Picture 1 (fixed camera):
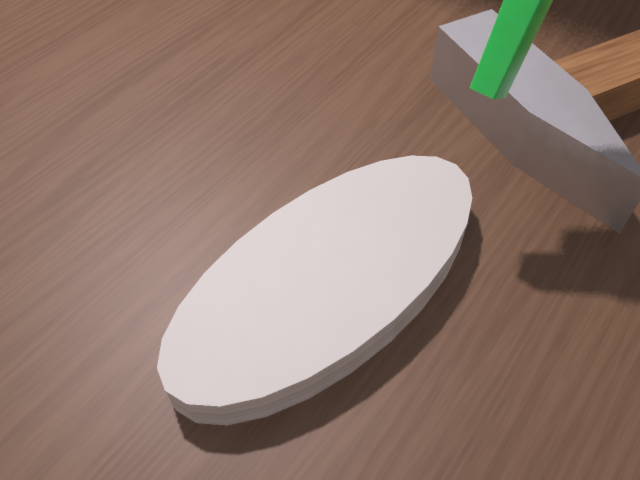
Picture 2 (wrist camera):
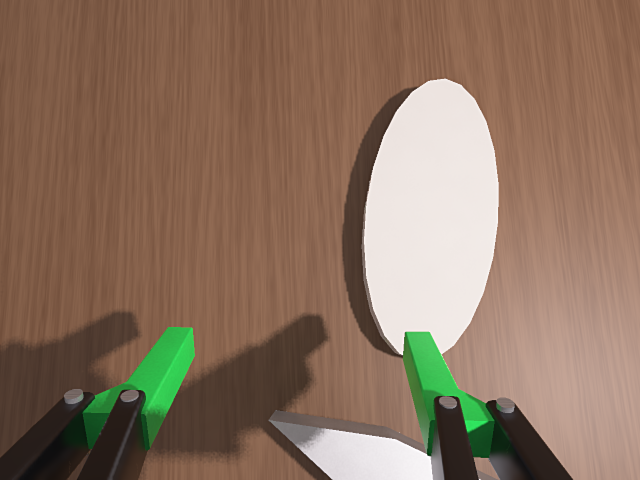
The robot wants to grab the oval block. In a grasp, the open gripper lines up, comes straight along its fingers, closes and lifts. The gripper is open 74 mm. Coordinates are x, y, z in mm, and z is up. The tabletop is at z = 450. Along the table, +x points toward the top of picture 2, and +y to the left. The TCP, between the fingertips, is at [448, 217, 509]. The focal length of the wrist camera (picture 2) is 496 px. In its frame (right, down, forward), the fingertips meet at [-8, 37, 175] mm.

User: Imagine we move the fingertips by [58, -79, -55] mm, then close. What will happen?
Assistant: A finger hits the oval block on the way in.

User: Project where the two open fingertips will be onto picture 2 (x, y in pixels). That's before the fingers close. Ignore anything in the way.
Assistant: [393, 219] and [547, 222]

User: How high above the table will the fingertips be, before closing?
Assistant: 5 mm

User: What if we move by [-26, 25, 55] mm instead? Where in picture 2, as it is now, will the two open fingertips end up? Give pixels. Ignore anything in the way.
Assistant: [23, 453] and [337, 460]

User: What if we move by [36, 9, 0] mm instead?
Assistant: [173, 241] and [375, 244]
